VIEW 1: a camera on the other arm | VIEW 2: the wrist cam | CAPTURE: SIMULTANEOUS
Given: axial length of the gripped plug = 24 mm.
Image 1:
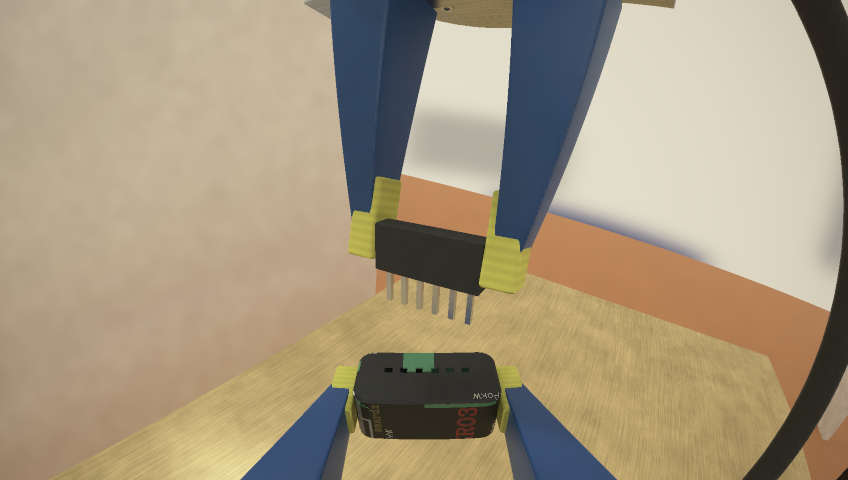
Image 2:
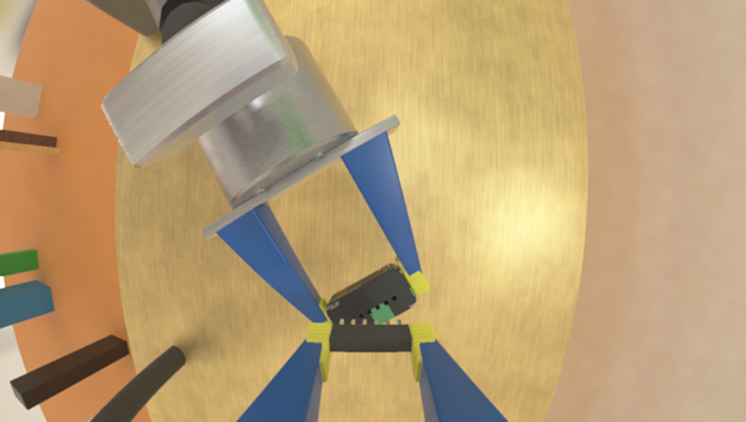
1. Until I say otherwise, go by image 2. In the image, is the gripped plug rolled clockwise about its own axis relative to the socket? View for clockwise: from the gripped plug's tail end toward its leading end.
yes

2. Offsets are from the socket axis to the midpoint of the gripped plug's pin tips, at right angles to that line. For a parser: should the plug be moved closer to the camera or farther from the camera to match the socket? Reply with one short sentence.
It should be moved farther from the camera.

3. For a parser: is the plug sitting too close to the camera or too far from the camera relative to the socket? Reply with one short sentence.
It is too close to the camera.

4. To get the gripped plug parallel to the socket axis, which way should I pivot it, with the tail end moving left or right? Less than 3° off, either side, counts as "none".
none

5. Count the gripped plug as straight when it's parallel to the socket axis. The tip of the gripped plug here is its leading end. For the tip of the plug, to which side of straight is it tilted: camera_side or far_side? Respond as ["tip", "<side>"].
["tip", "camera_side"]
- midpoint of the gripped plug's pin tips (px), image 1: (427, 310)
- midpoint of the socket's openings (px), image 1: (426, 369)
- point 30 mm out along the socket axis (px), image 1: (427, 292)
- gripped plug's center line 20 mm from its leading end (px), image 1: (430, 243)
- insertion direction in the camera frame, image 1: [0.00, 0.93, 0.37]
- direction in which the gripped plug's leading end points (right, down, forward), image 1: [-0.04, 0.95, 0.31]
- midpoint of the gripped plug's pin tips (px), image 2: (370, 321)
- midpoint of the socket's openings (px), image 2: (373, 310)
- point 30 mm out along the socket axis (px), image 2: (373, 330)
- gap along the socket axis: 26 mm
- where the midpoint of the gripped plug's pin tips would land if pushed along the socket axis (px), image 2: (370, 305)
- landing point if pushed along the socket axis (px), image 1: (426, 376)
